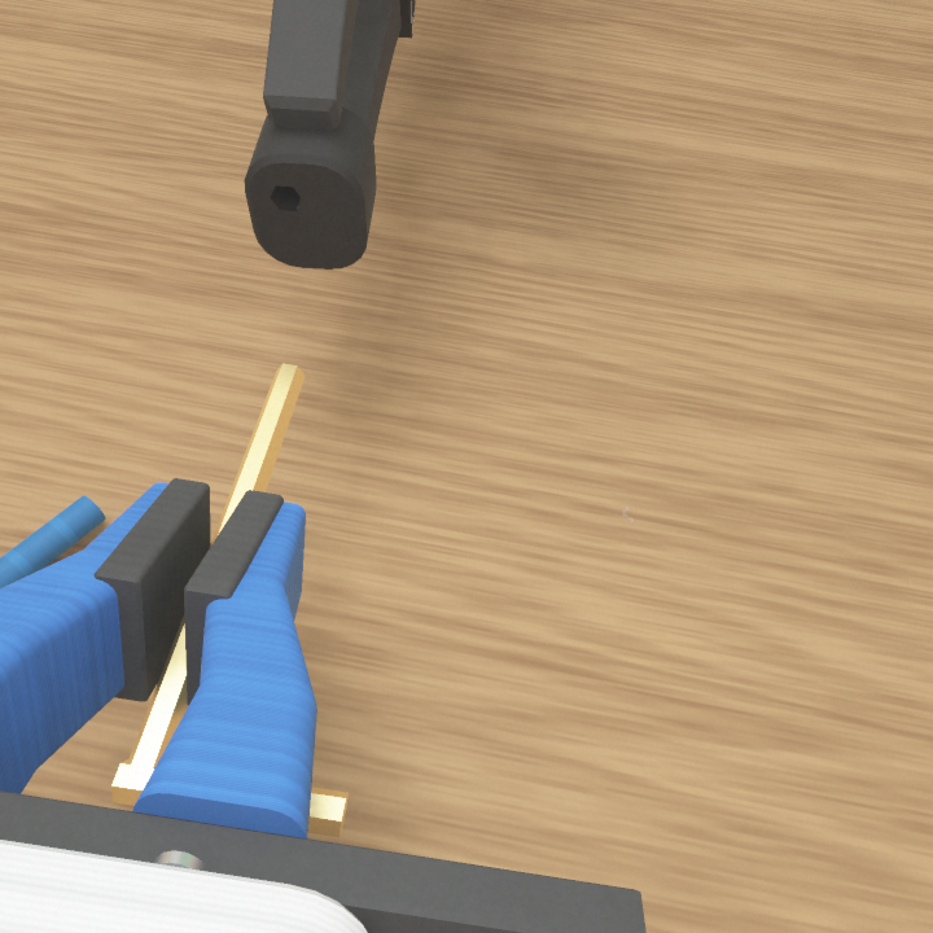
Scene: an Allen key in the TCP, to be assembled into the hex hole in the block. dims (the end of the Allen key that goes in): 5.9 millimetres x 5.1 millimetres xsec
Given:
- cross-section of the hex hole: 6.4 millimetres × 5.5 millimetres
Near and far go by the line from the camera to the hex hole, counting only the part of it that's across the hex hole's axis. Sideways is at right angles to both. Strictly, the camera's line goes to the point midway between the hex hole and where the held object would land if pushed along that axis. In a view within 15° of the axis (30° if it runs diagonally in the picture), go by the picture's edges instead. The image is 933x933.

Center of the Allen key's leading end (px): (291, 372)
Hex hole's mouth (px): (286, 198)
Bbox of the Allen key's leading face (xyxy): [277, 362, 305, 382]
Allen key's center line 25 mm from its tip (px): (256, 469)
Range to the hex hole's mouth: 16.5 cm
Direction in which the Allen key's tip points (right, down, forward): [0.12, -0.78, 0.62]
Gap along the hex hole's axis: 23 mm
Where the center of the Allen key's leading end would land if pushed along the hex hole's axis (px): (308, 295)
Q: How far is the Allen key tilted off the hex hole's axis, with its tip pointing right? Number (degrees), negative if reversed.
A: 5
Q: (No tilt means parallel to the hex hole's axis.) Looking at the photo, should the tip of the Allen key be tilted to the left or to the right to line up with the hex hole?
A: To the left.
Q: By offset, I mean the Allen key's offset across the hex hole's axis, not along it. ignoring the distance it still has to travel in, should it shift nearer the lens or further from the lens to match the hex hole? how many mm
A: nearer the lens, 23 mm
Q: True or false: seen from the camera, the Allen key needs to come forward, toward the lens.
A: True
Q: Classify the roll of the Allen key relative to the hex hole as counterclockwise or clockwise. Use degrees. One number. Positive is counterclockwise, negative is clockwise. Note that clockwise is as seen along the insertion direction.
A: -3
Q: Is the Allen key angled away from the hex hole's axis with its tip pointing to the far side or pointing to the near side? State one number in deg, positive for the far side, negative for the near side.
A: 1
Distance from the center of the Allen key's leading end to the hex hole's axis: 24 mm
